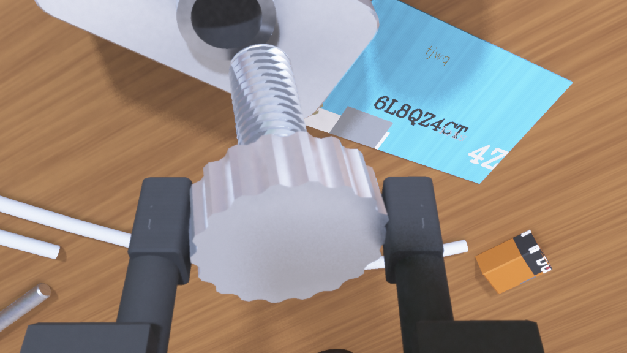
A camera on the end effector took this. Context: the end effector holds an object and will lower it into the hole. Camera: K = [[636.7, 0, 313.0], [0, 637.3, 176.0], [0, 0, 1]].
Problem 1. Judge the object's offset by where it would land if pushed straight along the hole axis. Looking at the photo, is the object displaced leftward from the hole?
No
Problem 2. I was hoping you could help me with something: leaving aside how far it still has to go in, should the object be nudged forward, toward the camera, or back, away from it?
forward
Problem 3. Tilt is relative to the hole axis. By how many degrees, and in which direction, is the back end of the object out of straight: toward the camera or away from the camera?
5°, away from the camera
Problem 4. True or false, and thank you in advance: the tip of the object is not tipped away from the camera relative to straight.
True
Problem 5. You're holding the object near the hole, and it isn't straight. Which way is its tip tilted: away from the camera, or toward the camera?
toward
